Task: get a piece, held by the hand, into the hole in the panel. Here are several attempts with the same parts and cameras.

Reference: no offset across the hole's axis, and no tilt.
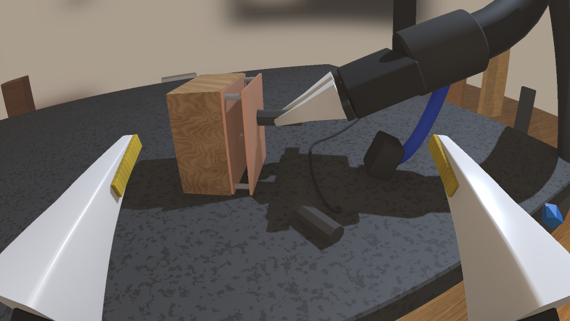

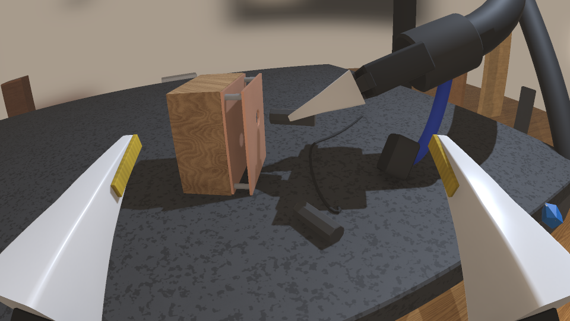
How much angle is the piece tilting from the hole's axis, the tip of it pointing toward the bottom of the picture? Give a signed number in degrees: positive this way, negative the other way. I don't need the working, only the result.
-3

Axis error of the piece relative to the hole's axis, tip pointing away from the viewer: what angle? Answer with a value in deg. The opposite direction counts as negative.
8
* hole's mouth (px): [258, 117]

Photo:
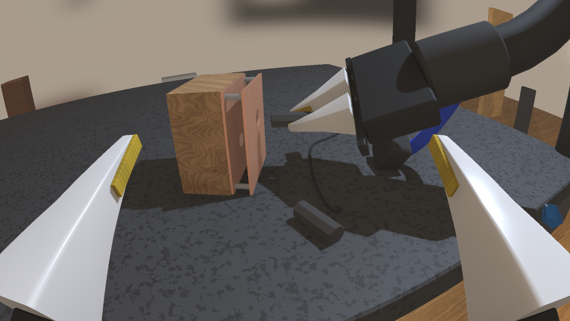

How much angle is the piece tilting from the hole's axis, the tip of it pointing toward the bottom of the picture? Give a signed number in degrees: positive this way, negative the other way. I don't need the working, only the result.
1

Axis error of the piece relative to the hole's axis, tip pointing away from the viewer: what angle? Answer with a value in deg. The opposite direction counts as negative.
-6
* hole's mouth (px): [258, 117]
